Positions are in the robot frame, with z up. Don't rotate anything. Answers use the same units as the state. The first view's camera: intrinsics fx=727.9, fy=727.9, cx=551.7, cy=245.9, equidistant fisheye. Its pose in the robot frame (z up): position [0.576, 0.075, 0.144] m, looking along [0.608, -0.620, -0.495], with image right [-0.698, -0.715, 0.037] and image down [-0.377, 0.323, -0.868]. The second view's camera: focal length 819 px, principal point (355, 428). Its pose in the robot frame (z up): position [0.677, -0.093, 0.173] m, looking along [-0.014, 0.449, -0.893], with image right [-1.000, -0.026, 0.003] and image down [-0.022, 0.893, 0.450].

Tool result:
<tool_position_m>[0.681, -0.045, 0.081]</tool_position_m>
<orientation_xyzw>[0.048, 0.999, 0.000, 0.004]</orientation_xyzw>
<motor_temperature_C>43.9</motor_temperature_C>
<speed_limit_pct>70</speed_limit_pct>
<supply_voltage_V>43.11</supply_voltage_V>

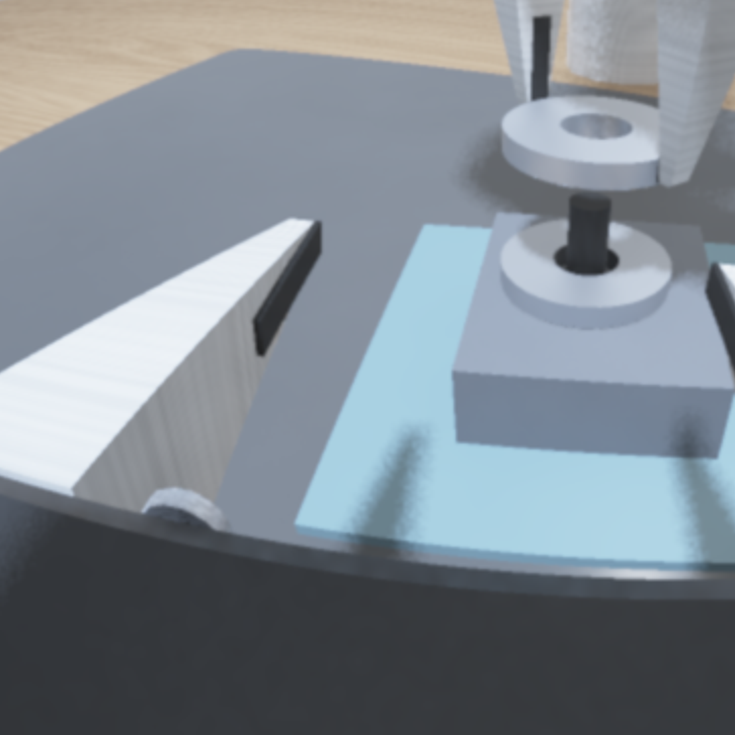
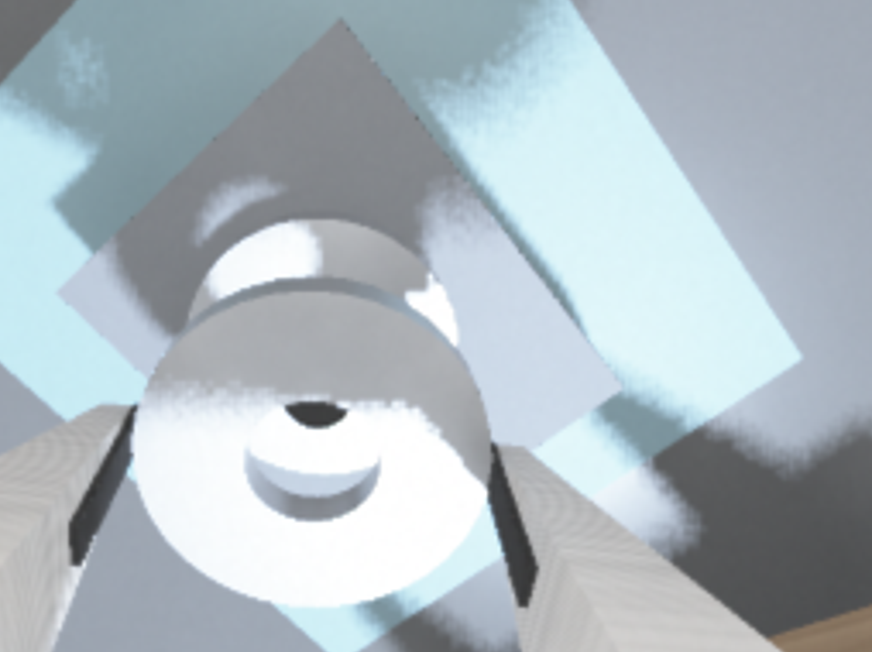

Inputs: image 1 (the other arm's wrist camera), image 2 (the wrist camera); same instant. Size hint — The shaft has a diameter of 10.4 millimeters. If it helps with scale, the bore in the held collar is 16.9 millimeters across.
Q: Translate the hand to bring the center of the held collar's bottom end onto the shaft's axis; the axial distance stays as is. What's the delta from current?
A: [0.000, 0.000, 0.000]
